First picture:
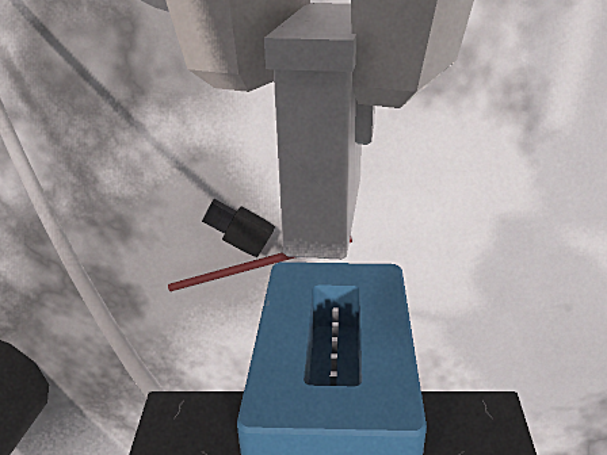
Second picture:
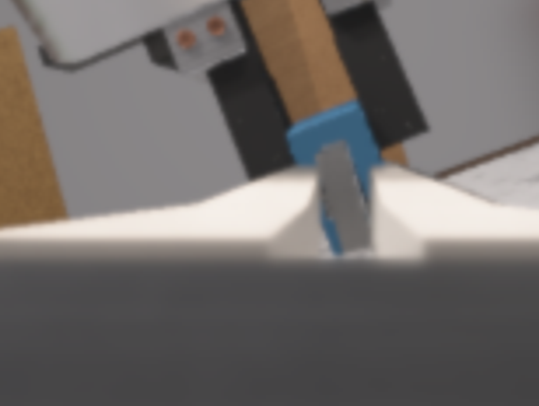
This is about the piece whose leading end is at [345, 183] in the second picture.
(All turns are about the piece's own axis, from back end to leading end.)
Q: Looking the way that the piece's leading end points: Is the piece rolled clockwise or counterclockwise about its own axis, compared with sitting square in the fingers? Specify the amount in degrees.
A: Counterclockwise, 17°

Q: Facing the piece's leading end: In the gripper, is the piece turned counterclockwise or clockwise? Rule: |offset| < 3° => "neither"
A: Clockwise

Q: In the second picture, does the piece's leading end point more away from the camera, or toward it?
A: Away

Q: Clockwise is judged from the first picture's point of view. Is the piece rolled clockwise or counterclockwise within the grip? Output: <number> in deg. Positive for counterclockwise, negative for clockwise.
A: 17

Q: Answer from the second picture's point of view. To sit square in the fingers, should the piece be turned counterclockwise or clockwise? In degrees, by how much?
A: Clockwise, 17°
